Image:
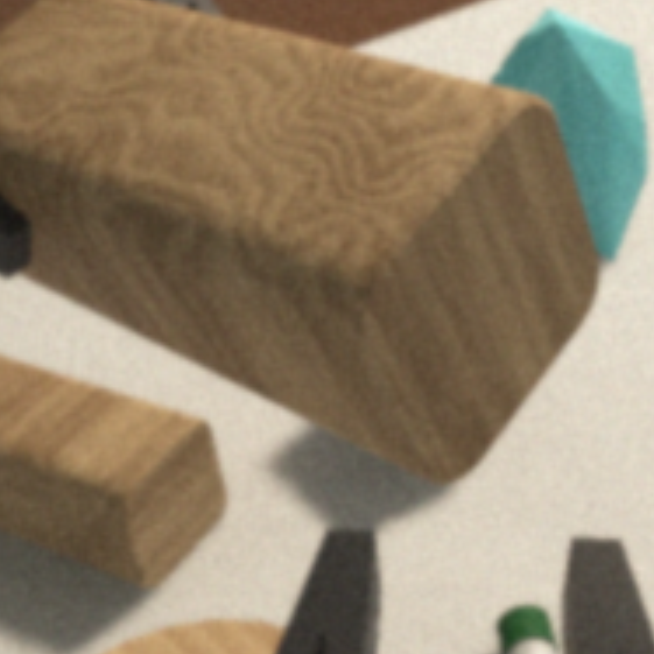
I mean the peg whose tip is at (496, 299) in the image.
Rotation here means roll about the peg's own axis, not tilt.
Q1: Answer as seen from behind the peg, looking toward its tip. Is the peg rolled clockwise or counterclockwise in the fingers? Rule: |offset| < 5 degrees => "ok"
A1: clockwise

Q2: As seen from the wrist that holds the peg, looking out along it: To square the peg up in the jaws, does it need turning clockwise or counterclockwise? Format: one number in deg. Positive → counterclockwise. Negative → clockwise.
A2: +12

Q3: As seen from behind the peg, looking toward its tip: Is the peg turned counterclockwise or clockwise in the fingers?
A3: clockwise

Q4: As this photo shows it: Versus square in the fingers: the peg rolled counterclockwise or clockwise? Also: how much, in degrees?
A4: 12 degrees counterclockwise

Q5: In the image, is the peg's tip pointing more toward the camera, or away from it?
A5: toward
